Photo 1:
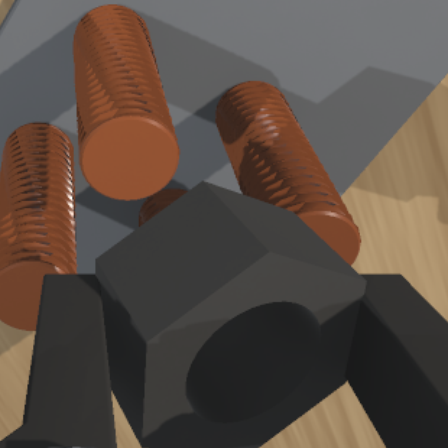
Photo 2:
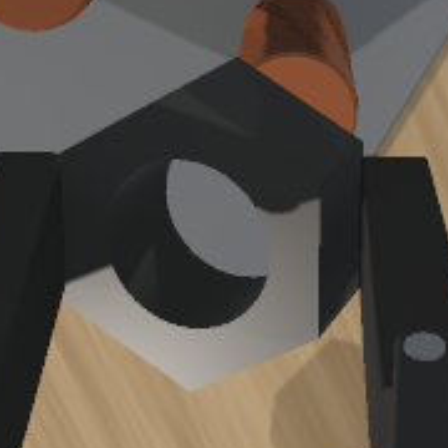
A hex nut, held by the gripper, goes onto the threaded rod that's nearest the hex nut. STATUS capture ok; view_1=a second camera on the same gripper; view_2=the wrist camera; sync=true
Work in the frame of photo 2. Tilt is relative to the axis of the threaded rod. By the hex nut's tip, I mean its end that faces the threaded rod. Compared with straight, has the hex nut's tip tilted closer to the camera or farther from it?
Closer to the camera.

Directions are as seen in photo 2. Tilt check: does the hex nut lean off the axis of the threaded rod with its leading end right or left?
right

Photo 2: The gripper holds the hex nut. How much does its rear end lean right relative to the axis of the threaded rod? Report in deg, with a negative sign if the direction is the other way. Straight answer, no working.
-19

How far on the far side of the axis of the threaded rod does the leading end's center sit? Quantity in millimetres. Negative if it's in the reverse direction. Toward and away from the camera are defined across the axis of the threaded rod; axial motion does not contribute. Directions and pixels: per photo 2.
2.2

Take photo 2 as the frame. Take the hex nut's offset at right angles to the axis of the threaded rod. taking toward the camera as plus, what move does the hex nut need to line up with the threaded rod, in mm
+2.2 mm

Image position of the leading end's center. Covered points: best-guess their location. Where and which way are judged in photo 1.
(193, 283)

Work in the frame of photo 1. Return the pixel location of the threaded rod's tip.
(129, 160)

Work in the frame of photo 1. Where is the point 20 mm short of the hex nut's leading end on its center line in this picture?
(253, 362)

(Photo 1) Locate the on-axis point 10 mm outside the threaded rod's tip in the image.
(133, 185)

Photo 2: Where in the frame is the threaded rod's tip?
(294, 115)

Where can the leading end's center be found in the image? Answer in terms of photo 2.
(240, 200)

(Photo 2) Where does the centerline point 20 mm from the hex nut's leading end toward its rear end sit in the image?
(187, 244)

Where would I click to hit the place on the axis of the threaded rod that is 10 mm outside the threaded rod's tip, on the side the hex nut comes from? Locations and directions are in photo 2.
(294, 129)

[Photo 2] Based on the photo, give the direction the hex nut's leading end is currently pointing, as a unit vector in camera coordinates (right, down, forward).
[0.31, -0.30, 0.90]

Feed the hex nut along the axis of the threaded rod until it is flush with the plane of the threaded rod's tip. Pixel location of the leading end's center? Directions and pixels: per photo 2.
(250, 123)

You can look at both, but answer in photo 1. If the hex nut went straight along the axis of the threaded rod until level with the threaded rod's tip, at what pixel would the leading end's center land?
(164, 154)
